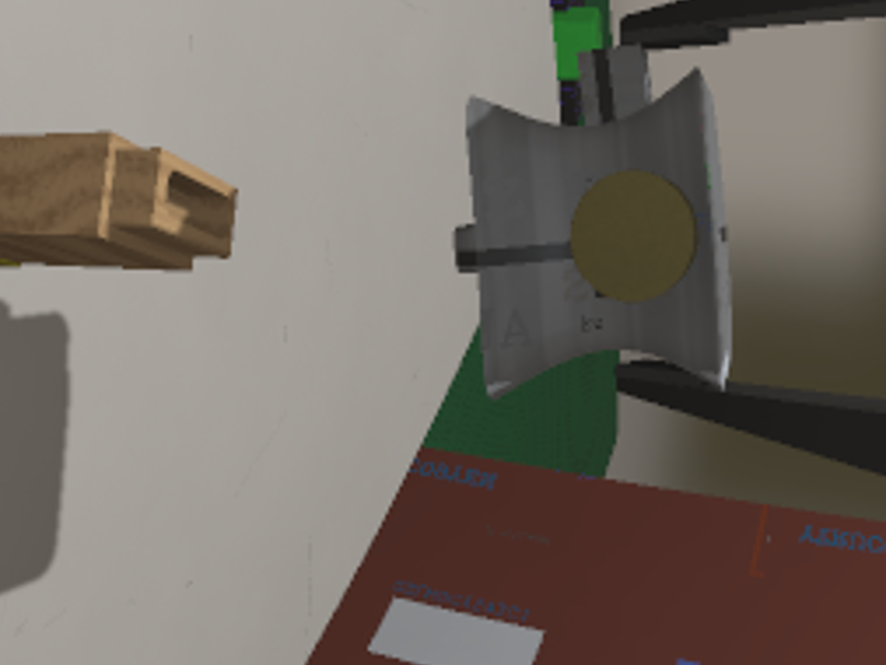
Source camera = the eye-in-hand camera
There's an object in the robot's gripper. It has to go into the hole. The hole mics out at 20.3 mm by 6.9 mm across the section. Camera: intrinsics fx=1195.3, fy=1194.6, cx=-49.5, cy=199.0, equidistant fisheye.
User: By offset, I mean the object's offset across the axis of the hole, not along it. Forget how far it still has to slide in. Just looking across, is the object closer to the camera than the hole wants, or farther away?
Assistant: farther away
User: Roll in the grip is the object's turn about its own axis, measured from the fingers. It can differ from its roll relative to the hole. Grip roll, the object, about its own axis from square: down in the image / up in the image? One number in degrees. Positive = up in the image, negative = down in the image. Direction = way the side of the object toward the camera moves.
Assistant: 0
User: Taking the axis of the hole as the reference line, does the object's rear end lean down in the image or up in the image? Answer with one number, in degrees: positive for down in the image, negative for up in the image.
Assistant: -6
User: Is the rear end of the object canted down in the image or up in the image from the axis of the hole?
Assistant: up
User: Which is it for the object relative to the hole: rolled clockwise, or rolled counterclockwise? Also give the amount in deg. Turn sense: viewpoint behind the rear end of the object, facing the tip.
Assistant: counterclockwise, 12°
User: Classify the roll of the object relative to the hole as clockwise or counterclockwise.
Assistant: counterclockwise
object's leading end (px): (470, 248)
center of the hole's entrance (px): (199, 205)
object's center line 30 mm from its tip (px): (670, 231)
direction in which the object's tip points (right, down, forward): [-0.77, 0.09, 0.63]
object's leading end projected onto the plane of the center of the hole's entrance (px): (246, 242)
